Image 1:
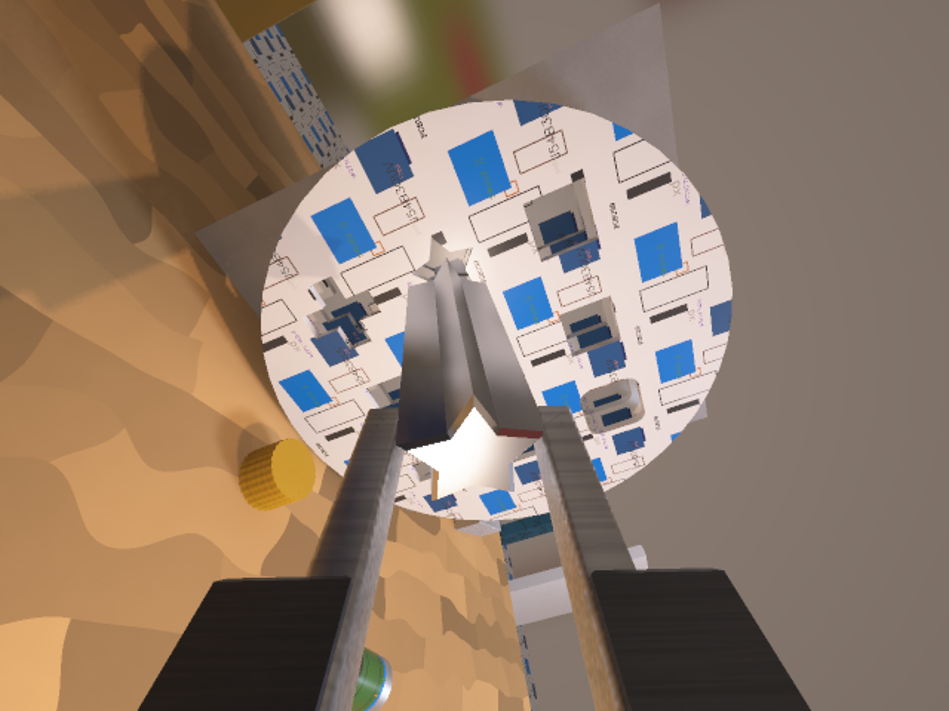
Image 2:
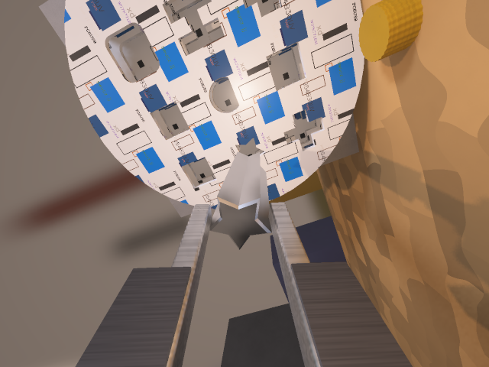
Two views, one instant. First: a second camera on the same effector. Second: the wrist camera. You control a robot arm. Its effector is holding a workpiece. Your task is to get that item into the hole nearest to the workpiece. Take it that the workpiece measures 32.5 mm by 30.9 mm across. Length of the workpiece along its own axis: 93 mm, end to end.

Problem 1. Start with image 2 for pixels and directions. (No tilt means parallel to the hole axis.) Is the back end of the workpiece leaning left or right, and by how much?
Left, 4°
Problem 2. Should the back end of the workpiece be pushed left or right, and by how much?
Right, 4°
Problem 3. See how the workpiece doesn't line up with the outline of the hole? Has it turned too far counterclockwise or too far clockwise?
clockwise
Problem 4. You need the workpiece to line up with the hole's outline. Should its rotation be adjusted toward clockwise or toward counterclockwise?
It should be adjusted toward counterclockwise.
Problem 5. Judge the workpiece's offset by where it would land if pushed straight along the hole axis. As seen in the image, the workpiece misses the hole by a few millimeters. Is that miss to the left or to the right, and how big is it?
To the left, 1.8 mm
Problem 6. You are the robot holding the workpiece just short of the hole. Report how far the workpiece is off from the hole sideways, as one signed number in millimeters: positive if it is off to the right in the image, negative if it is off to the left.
-1.8 mm
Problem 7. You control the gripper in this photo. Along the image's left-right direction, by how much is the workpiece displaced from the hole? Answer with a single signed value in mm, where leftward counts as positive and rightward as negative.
+1.8 mm
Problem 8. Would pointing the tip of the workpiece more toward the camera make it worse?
No
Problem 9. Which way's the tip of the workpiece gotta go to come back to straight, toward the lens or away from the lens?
Toward
